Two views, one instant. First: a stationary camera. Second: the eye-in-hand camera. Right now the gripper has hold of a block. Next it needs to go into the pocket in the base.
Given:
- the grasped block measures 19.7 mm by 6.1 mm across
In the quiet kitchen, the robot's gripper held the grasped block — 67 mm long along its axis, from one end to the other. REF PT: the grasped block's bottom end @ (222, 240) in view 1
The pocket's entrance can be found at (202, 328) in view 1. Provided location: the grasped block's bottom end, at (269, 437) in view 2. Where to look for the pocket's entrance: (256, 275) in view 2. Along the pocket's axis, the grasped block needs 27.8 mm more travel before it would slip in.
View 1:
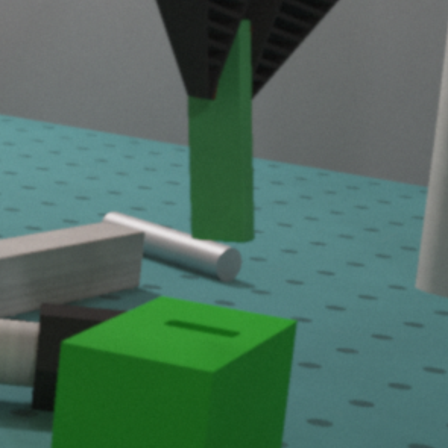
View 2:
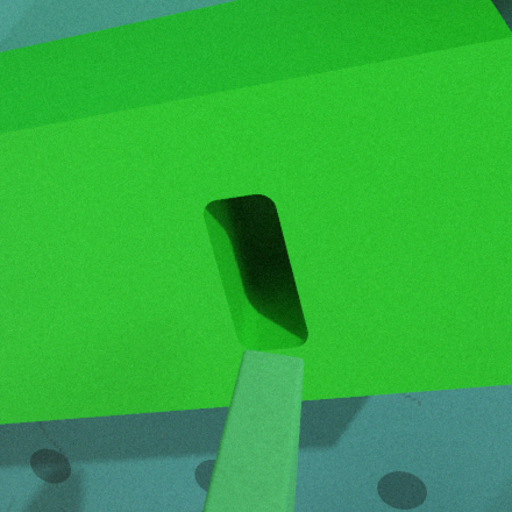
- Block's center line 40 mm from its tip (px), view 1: (219, 110)
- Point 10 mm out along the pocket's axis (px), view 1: (205, 297)
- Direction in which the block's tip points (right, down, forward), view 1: [0.04, 0.99, 0.12]
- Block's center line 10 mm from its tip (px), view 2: (258, 501)
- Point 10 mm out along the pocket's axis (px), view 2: (249, 319)
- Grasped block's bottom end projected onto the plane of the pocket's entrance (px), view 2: (283, 287)
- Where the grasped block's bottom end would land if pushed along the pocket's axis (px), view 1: (212, 328)

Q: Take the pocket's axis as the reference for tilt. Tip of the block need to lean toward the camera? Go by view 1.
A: No

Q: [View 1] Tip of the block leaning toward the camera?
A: Yes

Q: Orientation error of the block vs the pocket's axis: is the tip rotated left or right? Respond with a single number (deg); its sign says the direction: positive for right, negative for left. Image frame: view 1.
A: 8

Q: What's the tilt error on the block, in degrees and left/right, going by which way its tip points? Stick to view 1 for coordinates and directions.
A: 8° right

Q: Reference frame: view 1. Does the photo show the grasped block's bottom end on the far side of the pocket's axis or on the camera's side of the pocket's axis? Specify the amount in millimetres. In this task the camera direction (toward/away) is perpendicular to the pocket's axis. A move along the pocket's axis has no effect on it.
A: Far side, 2.3 mm

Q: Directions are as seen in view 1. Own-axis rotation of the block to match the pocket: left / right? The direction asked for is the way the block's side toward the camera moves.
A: Right

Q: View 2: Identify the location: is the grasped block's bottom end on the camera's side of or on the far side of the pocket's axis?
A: Far side

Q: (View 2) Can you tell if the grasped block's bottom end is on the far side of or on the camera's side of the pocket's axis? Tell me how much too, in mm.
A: Far side, 1.2 mm
